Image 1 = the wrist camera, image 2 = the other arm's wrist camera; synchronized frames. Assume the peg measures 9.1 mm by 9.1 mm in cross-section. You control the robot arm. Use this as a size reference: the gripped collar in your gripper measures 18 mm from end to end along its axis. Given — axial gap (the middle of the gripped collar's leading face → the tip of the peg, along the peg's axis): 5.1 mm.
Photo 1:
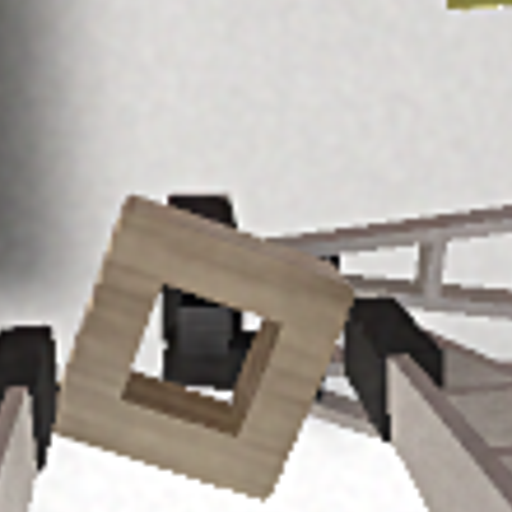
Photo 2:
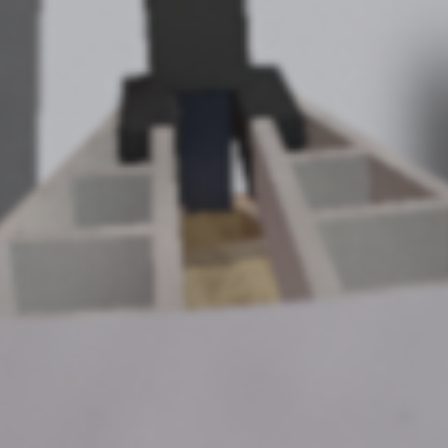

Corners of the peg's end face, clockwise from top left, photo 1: (180, 307), (230, 307), (228, 355), (179, 355)
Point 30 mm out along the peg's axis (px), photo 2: (217, 353)
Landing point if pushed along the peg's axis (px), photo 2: (203, 202)

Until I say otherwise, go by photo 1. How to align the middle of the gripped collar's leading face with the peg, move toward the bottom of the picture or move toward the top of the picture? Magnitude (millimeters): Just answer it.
1.2 mm down
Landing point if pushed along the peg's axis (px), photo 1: (195, 324)
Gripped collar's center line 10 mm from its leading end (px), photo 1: (198, 348)
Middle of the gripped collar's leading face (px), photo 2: (205, 229)

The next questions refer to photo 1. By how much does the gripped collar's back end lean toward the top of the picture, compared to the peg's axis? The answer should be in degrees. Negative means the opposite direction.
-1

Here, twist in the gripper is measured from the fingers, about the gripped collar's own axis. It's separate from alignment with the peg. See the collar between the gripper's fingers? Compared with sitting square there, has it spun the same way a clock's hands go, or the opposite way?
It has spun the same way as a clock's hands, by 24°.
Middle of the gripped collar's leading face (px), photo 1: (195, 332)

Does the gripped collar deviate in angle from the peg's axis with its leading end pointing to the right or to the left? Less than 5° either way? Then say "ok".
ok

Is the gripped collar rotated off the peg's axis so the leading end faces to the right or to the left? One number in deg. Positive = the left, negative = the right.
3

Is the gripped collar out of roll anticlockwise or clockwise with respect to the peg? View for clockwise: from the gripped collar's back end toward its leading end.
Clockwise
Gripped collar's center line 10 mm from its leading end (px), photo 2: (208, 280)
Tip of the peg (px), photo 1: (204, 331)
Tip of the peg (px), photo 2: (210, 205)

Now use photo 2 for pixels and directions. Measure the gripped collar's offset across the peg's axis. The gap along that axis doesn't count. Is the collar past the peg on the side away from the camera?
Yes

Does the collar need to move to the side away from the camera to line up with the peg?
No
